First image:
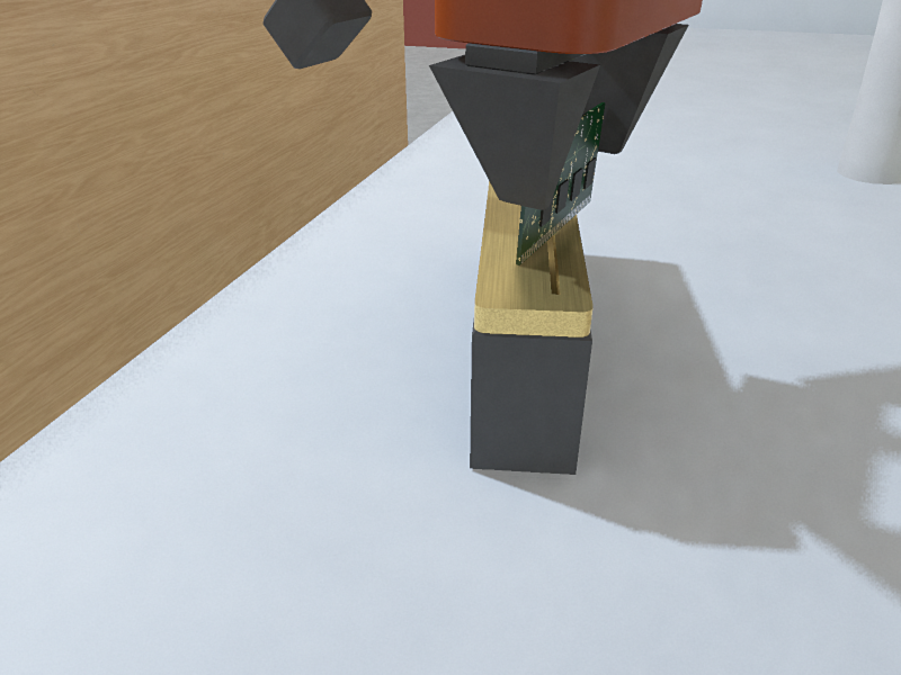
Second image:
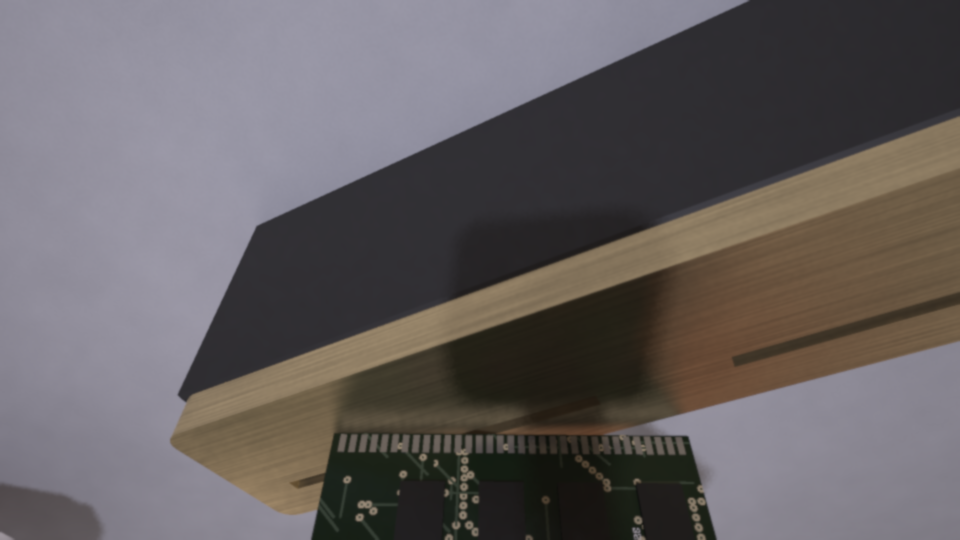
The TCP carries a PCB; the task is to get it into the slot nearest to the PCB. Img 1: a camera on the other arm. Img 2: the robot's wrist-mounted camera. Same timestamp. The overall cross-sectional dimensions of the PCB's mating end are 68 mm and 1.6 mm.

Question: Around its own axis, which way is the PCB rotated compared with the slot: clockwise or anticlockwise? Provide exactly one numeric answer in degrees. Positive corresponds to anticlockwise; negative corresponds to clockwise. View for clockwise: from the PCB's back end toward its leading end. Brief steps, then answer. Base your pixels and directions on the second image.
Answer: Across its leading end, its midline runs from (341, 434) to (680, 437)
Matched to the slot, that would run from (369, 468) to (681, 395)
So it's rolled about 26° clockwise
Answer: -26
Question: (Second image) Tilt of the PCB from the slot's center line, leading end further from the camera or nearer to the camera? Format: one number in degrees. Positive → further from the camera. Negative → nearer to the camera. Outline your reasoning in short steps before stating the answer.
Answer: If it were straight, the PCB would be seen about 58° from end-on
It's seen about 61° from end-on
Its back end leans 61 - 58 = 3° further from the camera, so its leading end points nearer to the camera
Answer: -3
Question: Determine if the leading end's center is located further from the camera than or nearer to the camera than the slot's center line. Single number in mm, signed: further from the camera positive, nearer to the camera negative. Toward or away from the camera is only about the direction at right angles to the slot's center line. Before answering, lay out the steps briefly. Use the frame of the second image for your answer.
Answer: The second image: leading end at (510, 435), slot at (432, 446)
The first image: leading end at (556, 230), slot at (552, 250)
Let g be the gap along the axis, d the offset away from the second image's camera, and s the offset to the right in the second image
s ≈ 15.3 mm
In the second image it looks -2.5 mm out along the axis: 0.86 g + 0.51 d - 0.04 s = -2.5
In the first image it looks 1.0 mm across the axis (right is positive): 0.92 d + 0.39 s = 1.0
Solving: g = 1.0 mm, d = -5.4 mm
Answer: -5.4
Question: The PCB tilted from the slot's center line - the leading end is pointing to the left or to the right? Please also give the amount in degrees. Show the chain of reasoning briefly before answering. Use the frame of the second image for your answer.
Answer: Leading end at (510, 435)
10 mm back along its center line: (511, 486)
If it were straight, that would be at (513, 485)
The difference has a component of 1.2 px to the left
At about 5.54 px/mm, that's 1.2 / 5.54 = 0.2 mm
Its back end leans asin(0.2 / 10) = 1° that way, so its leading end points to the right
Answer: 1 degree right
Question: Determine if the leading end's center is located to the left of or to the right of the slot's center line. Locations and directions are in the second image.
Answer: right
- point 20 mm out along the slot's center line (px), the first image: (556, 199)
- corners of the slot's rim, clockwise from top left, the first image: (545, 214), (552, 215), (560, 294), (551, 294)
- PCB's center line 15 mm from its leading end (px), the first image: (560, 194)
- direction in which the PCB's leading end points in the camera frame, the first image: [-0.03, 0.82, 0.57]
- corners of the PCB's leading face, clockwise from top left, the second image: (340, 432), (681, 435), (679, 439), (342, 436)
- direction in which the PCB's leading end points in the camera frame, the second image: [0.01, -0.70, 0.71]
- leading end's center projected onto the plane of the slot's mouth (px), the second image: (510, 431)
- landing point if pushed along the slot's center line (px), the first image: (556, 233)
